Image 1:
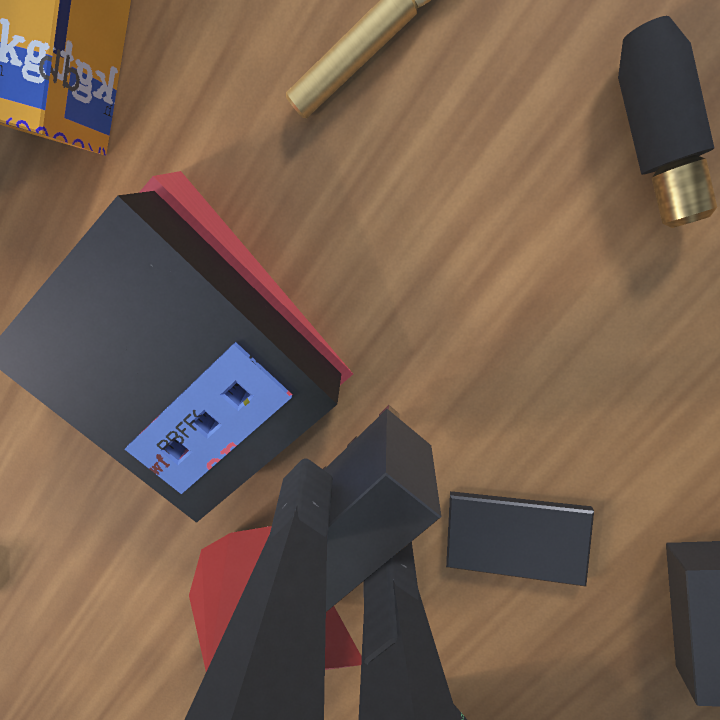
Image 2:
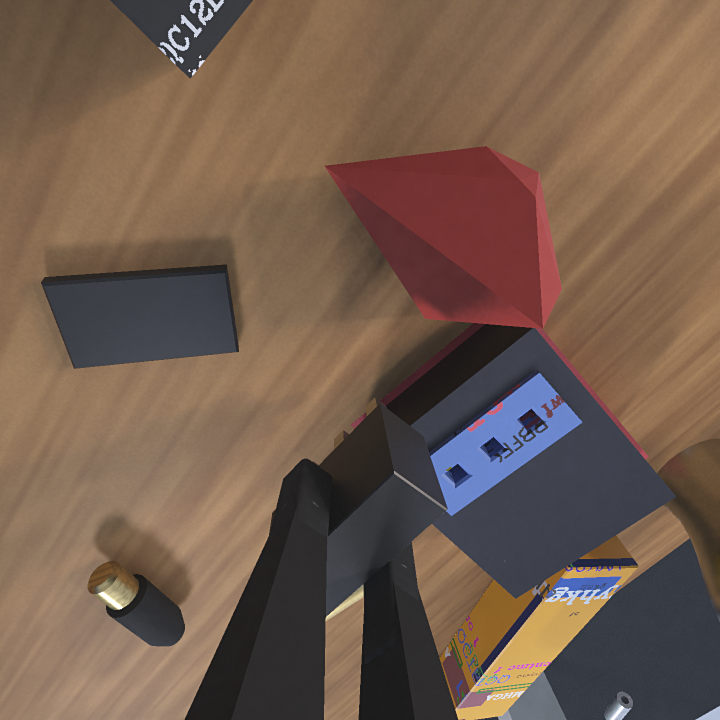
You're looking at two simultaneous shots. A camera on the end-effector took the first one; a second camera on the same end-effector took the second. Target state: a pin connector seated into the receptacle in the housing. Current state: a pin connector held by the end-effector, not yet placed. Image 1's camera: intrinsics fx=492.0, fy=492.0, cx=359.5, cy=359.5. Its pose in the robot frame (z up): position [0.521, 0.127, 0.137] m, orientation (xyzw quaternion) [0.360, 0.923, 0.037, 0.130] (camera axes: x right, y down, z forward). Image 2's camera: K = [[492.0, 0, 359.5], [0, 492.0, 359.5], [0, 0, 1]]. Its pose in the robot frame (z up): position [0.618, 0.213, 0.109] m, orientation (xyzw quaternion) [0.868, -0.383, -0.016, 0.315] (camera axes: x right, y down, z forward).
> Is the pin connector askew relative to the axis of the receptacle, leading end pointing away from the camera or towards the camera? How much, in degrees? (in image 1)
0°

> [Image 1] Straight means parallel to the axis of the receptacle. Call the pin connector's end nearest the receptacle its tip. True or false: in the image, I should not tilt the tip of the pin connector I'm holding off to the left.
False

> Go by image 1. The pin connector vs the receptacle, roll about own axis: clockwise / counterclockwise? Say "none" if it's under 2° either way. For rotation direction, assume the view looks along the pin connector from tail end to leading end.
counterclockwise

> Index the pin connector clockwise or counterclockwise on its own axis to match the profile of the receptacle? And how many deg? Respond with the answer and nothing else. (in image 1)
clockwise, 6°
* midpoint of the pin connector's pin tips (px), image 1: [357, 444]
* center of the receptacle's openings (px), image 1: [205, 424]
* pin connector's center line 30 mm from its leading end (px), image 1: [347, 523]
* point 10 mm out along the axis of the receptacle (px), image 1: [192, 445]
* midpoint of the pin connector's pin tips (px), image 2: [343, 438]
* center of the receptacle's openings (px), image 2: [492, 448]
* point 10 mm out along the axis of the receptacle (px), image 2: [503, 471]
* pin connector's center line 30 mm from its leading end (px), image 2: [348, 520]
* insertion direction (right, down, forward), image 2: [-0.02, -0.38, 0.92]
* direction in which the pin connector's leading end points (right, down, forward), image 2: [-0.06, -0.40, 0.92]
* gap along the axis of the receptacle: 0.0015 m
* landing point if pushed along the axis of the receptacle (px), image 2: [344, 435]
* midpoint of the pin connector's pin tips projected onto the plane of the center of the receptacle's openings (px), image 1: [357, 441]

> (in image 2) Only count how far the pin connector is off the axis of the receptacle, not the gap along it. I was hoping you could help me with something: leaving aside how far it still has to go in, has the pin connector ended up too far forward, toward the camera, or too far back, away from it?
forward

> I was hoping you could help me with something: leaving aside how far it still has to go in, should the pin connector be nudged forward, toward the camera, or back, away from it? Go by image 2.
back
